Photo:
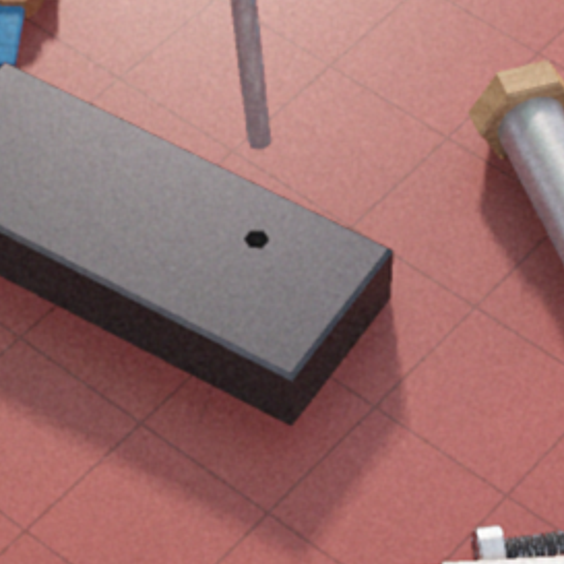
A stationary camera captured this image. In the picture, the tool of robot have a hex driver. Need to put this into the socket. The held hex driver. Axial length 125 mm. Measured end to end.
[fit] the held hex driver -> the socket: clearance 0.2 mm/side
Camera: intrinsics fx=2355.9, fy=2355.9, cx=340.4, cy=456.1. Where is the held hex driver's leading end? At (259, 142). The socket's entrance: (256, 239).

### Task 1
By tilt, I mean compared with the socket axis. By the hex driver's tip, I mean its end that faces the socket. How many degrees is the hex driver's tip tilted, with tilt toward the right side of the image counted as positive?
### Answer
4°

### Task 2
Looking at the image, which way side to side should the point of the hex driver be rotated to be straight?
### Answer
Left

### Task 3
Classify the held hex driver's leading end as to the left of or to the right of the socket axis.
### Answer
Right

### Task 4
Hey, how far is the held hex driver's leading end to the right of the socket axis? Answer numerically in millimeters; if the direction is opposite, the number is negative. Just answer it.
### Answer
0.7

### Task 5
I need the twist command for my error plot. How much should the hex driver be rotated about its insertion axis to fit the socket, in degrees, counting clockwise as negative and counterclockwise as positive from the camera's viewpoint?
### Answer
11°

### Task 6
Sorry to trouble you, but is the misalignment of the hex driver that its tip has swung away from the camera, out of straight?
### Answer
No
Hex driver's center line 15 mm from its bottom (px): (250, 65)
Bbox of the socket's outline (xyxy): [243, 230, 269, 248]
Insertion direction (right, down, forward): [-0.02, 0.56, 0.83]
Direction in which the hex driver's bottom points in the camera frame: [0.05, 0.61, 0.79]
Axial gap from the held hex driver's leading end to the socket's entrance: 20.2 mm
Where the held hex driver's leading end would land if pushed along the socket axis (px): (261, 233)
